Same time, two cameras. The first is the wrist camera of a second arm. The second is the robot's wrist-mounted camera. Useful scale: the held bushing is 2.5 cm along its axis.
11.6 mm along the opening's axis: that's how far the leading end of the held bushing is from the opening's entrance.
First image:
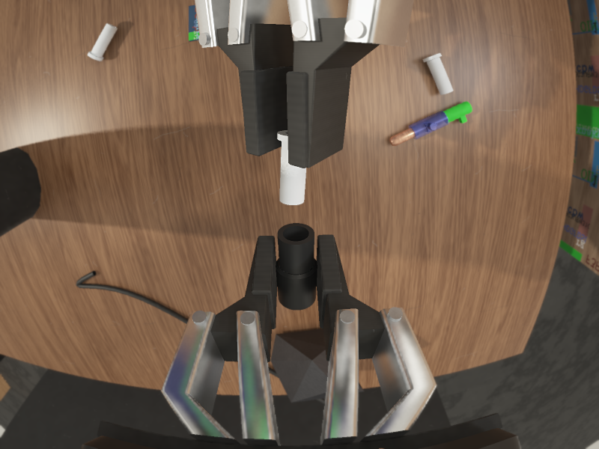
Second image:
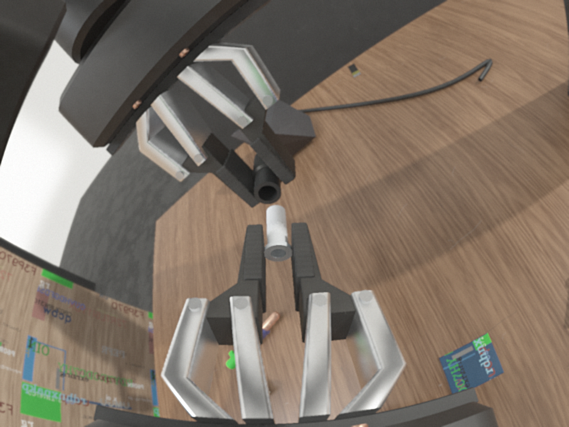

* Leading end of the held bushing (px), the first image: (291, 200)
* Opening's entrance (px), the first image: (295, 233)
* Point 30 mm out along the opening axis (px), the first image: (294, 157)
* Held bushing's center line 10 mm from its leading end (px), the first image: (293, 173)
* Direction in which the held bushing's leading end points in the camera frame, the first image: [-0.06, 0.88, 0.47]
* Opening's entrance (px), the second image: (267, 193)
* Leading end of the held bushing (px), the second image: (276, 211)
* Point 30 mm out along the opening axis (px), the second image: (267, 234)
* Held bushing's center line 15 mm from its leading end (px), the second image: (277, 236)
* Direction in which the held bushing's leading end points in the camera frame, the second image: [-0.06, -0.72, 0.69]
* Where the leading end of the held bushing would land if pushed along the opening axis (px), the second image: (275, 197)
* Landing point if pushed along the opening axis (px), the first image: (292, 226)

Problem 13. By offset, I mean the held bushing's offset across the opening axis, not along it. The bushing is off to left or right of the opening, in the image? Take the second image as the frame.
Right

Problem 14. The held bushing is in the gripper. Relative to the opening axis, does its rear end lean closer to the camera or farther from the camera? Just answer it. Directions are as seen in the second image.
Farther

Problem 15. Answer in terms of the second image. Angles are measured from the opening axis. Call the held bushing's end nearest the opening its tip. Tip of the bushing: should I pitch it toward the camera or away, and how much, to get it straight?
Away, 7°

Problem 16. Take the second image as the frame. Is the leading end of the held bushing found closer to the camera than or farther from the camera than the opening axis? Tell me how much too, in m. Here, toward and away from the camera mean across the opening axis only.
0.0027 m farther

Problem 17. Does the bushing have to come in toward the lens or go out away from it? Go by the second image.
in

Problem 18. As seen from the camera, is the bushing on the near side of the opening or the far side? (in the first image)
far

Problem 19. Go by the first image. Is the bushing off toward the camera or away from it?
away
